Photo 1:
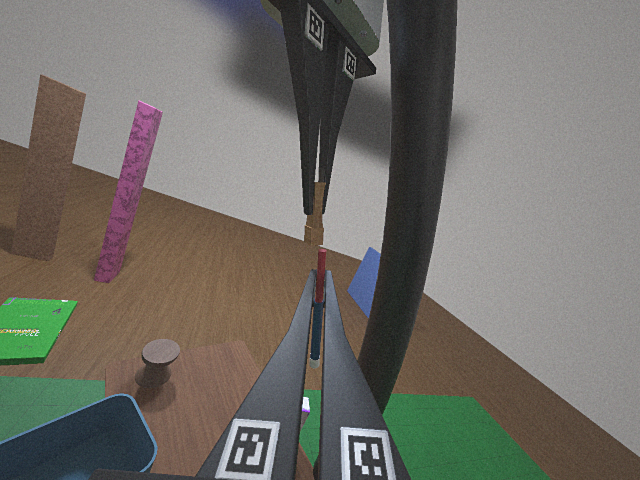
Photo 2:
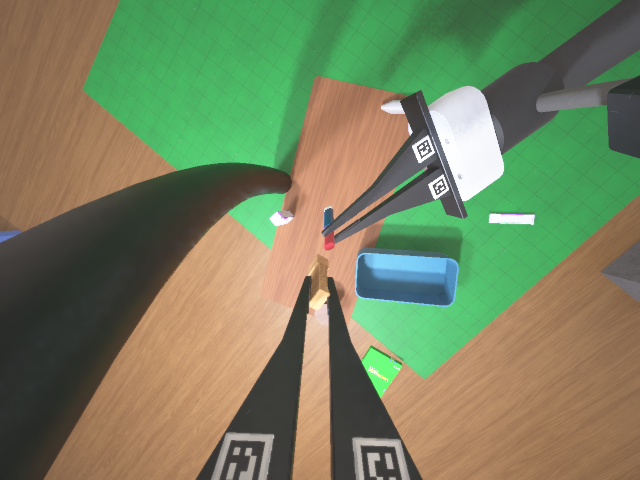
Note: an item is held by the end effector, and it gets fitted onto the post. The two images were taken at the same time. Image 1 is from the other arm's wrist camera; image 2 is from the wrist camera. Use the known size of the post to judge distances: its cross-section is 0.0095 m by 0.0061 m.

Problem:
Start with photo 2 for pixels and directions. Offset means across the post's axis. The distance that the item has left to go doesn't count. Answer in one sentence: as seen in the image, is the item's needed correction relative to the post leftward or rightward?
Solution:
Its needed correction is rightward.
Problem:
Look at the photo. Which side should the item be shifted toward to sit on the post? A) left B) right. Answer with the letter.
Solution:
B
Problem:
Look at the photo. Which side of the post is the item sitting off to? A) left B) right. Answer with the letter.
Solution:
A
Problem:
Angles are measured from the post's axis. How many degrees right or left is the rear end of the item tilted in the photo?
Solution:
2° right.
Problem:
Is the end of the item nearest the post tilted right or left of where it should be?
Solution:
left
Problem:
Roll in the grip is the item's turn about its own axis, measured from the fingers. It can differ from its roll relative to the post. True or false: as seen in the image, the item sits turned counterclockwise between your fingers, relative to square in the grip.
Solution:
False
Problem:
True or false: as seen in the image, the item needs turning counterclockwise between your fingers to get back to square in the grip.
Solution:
True
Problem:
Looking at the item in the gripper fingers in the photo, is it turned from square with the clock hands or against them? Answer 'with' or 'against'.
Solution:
with
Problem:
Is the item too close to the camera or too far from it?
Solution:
Too far
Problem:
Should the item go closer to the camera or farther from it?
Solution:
Closer
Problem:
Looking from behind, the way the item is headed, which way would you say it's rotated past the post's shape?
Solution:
Counterclockwise.
